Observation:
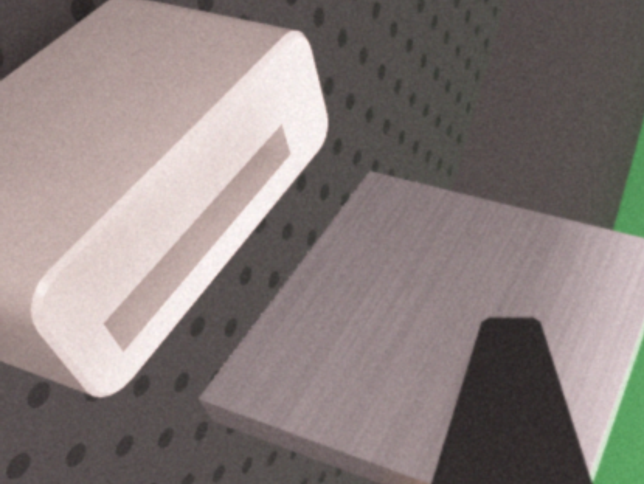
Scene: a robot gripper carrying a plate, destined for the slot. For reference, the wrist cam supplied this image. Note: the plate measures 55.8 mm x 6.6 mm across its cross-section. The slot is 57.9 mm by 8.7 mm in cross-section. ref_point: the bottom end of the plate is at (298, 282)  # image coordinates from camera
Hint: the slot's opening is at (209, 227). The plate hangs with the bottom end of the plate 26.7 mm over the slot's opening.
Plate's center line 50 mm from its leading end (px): (563, 362)
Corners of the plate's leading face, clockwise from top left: (369, 170), (374, 195), (211, 420), (197, 398)
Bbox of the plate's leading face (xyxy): [197, 170, 374, 420]
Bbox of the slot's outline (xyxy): [102, 123, 291, 352]
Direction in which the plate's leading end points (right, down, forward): [-0.93, -0.26, 0.28]
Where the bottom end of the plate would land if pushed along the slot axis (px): (175, 245)
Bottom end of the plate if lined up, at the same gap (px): (327, 261)
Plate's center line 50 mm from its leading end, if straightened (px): (564, 363)
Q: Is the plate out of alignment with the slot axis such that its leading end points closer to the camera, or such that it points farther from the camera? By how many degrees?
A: Farther, 1°
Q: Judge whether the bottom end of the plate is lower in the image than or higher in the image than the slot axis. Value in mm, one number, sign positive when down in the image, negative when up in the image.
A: 5
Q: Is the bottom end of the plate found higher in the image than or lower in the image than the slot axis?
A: Lower
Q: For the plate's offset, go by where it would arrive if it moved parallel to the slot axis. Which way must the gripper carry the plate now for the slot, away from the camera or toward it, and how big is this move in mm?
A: Away from the camera, 8 mm.
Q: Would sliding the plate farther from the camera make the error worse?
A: No
